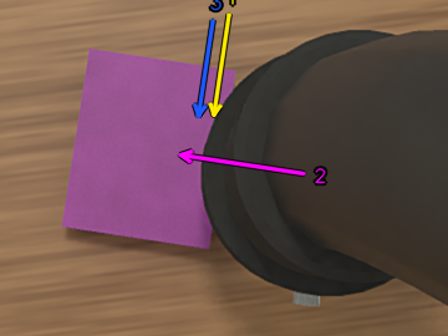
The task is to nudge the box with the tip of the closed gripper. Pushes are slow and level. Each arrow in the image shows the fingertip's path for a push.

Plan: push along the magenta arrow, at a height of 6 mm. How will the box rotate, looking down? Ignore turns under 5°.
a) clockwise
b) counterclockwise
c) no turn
c

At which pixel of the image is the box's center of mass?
[149, 150]

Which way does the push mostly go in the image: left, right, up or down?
left

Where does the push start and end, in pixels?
From [303, 173] to [180, 155]
